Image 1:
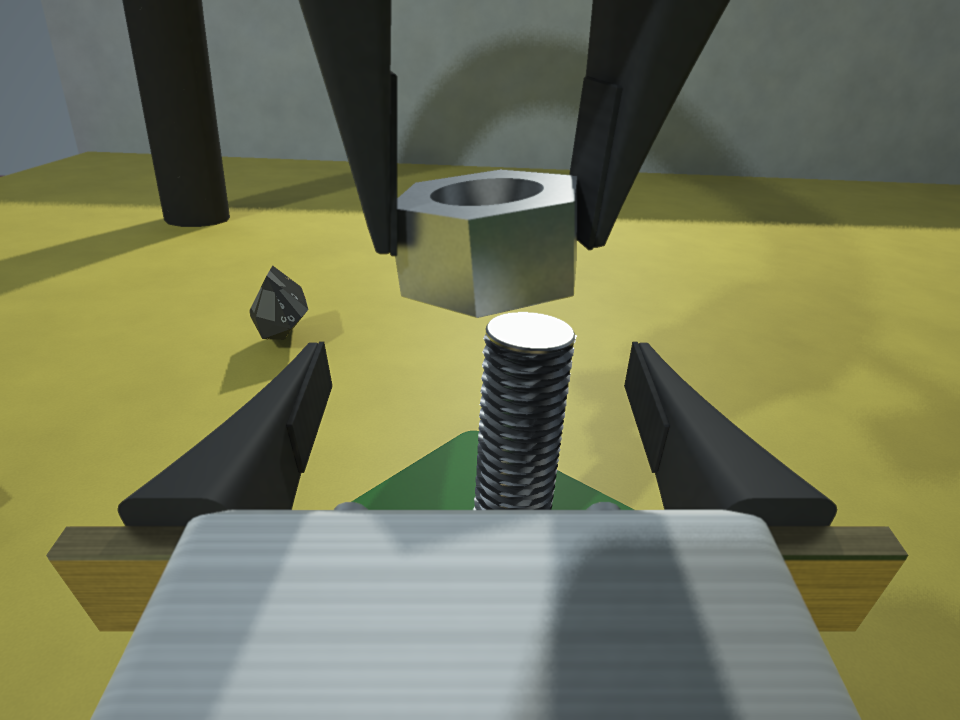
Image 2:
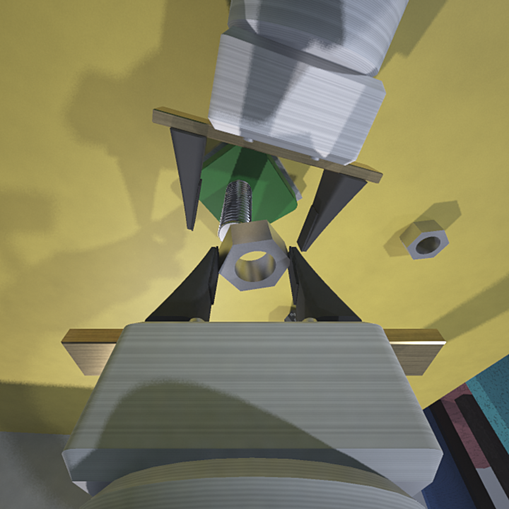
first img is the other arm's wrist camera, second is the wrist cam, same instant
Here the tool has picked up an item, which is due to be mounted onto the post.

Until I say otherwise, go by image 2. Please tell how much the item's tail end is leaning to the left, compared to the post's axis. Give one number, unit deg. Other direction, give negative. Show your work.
Leading end at [251, 246]
10 mm back along its center line: [253, 258]
If it were straight, that would be at [251, 258]
The difference has a component of 2.6 px to the right
At about 1.93 px/mm, that's 2.6 / 1.93 = 1.3 mm
Its tail end leans asin(1.3 / 10) = 7° that way, so its leading end points to the left
Answer: -7
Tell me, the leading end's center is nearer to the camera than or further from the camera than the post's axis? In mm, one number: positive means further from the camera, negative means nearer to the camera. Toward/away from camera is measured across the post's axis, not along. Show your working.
Image 2: leading end at [251, 246], post at [234, 235]
Image 1: leading end at [492, 278], post at [530, 329]
Let g be the gap along the axis, d the offset away from image 2's camera, and s the offset to the right in image 2
s ≈ 9.7 mm
In image 2 it looks 4.8 mm out along the axis: 0.59 g + 0.8 d - 0.04 s = 4.8
In image 1 it looks 9.1 mm out along the axis: 0.92 g + 0.38 d - 0.13 s = 9.1
Solving: g = 12.3 mm, d = -2.6 mm
Answer: -2.6
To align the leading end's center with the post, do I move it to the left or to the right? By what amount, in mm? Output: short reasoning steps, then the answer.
Leading end at [251, 246], post at [234, 235]
Gap along the axis ≈ 12.4 mm
Pushed straight on, it lands at [251, 233]
Its miss has a component of 16.5 px to the right
Scale that way ≈ 1.71 px/mm
Offset = 16.5 / 1.71 = 9.6 mm
Answer: Left, 9.6 mm
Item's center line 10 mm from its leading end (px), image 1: [489, 228]
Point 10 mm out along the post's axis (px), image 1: [535, 284]
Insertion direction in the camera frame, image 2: [0.00, -0.65, 0.76]
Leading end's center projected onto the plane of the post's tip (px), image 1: [489, 335]
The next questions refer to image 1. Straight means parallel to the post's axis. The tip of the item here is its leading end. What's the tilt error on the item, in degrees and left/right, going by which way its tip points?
7° right
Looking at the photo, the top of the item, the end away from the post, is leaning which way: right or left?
left
